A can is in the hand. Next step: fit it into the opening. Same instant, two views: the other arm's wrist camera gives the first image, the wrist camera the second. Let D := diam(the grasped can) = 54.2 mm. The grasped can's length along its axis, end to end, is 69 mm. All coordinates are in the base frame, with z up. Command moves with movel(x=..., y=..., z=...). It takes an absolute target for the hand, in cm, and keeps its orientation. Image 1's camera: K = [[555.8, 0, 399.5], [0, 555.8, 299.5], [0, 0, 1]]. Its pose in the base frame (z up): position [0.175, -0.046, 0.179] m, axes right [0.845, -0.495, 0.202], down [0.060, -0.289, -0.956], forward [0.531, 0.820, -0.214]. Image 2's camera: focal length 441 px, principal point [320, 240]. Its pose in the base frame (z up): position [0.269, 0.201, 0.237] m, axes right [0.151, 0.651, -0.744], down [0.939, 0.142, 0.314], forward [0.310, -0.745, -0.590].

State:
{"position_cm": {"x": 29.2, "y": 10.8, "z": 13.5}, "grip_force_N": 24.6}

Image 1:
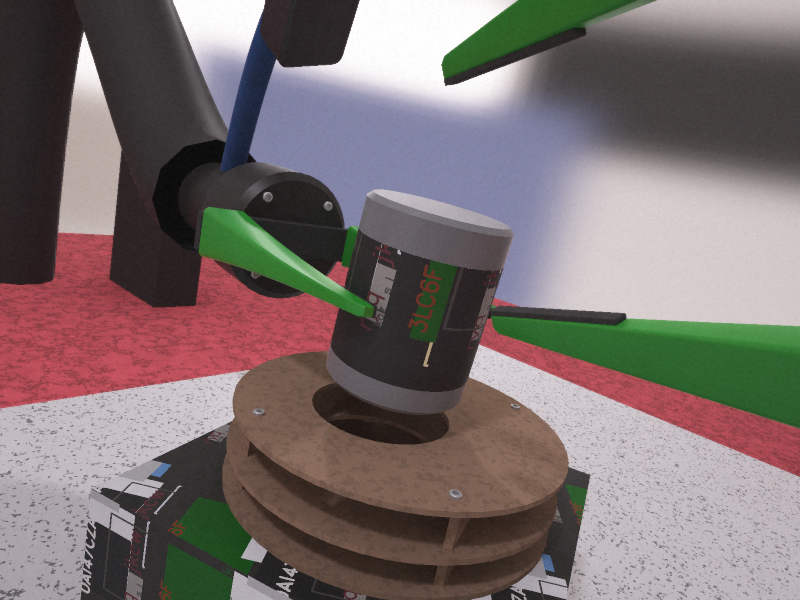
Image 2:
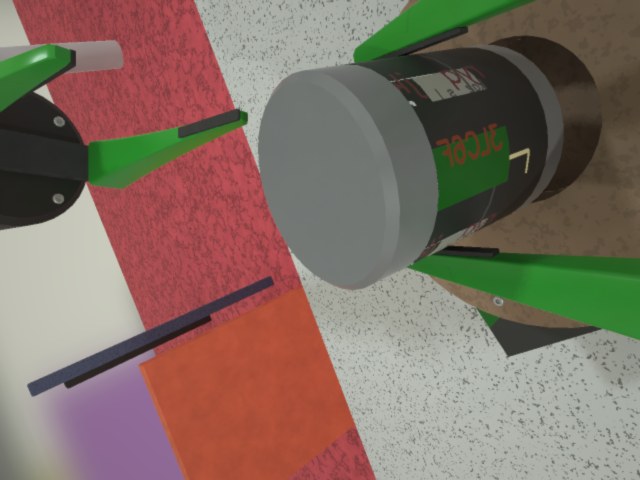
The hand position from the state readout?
{"x": 29.2, "y": 10.8, "z": 13.5}
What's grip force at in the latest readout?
24.6 N
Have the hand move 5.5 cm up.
movel(x=29.2, y=10.8, z=19.0)
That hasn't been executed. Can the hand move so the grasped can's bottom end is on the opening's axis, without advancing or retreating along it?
movel(x=29.1, y=11.1, z=13.5)
